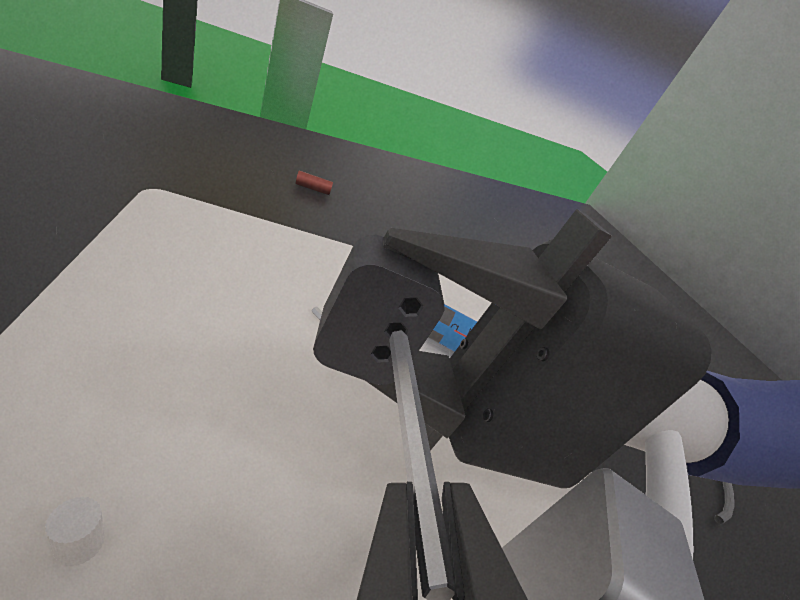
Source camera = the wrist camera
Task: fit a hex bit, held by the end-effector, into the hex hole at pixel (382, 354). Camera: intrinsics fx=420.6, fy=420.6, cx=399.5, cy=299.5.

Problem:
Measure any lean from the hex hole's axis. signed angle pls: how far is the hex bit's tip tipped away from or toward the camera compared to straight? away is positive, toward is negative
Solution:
+4°

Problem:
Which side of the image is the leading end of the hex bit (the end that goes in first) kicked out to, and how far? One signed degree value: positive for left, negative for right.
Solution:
4°

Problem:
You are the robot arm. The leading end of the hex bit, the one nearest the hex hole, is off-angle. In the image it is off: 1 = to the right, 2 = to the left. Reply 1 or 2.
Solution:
2

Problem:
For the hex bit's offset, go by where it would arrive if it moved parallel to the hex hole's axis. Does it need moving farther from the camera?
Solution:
Yes.

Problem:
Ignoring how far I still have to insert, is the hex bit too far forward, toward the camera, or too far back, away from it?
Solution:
It's too far forward.

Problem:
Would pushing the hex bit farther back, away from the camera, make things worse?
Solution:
No

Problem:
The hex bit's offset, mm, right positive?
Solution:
5 mm

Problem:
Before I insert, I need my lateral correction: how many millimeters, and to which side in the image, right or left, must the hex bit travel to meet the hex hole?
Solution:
5 mm, left

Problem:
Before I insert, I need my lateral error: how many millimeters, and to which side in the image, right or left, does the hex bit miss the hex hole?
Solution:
5 mm, right
